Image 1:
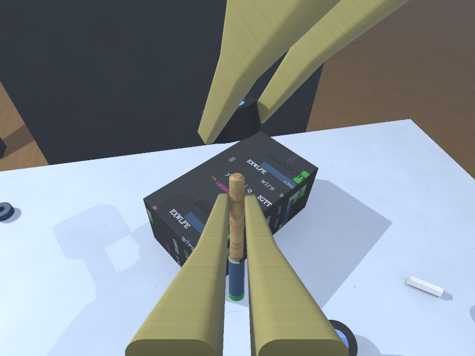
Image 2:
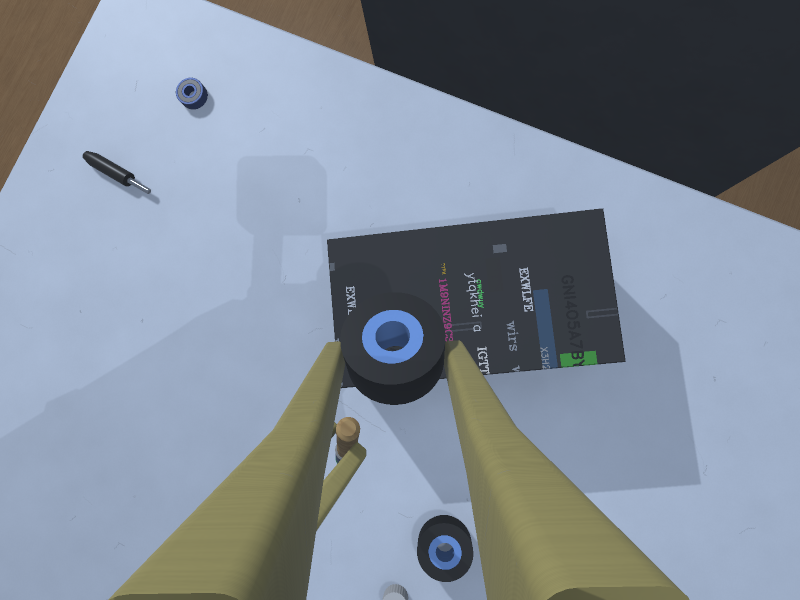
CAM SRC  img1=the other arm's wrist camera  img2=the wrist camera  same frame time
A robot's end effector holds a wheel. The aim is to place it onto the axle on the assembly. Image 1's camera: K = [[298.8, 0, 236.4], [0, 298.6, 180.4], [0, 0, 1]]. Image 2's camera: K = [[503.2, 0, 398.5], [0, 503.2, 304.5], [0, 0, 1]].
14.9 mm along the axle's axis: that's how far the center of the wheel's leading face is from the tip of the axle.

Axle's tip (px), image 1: [236, 175]
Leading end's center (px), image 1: [234, 133]
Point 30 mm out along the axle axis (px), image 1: [237, 121]
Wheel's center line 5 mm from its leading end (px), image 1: [232, 125]
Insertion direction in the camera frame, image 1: [0.00, 0.89, 0.46]
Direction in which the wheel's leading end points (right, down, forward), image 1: [0.22, 0.88, 0.42]
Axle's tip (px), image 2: [348, 428]
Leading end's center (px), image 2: [395, 360]
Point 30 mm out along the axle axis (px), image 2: [349, 411]
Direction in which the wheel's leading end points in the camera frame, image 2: [0.05, 0.54, 0.84]
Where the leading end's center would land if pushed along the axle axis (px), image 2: [391, 371]
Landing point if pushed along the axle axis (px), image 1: [234, 156]

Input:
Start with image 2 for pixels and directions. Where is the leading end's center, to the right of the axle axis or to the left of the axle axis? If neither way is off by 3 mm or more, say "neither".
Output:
Right

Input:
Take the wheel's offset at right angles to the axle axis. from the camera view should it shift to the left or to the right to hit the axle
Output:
to the left

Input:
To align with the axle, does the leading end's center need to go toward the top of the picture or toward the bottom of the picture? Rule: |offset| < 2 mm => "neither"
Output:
Down

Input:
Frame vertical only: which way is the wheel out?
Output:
Toward the top

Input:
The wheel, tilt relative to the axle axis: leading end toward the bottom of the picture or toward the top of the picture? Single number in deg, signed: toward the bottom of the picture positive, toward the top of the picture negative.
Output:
+10

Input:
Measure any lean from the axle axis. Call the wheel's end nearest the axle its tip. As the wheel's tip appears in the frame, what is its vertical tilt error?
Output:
Tip tilted down

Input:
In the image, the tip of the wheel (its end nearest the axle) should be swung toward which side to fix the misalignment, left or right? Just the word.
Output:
left

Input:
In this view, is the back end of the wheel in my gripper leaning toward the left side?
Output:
Yes
